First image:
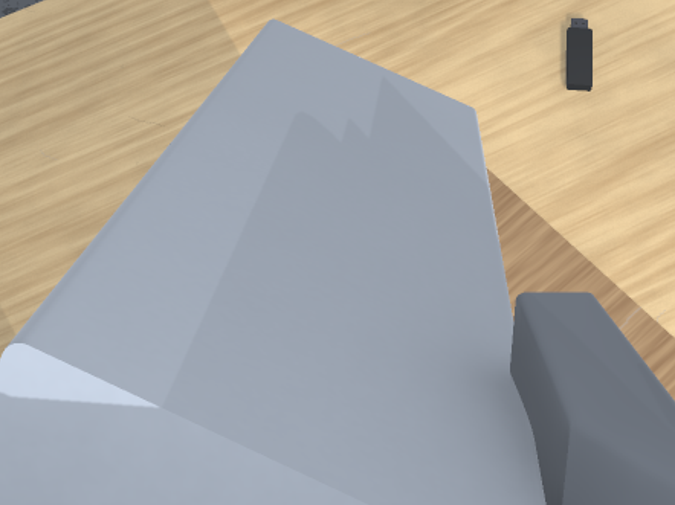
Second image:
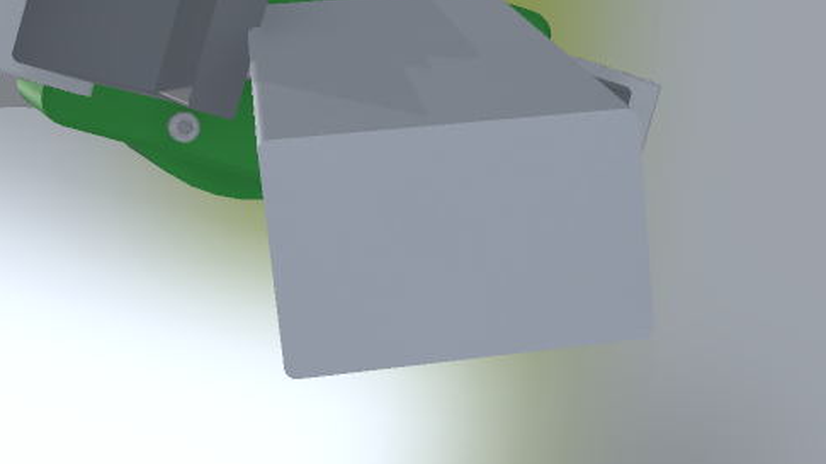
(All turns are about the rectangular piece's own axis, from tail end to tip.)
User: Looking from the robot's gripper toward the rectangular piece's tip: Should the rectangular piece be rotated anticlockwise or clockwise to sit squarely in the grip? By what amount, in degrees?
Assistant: 23° anticlockwise
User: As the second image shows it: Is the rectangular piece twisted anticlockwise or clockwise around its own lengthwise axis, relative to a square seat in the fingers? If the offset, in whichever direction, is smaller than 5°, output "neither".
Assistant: Anticlockwise
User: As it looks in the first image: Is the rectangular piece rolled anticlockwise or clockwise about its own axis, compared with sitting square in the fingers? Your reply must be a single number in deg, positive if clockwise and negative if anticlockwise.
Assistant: 23
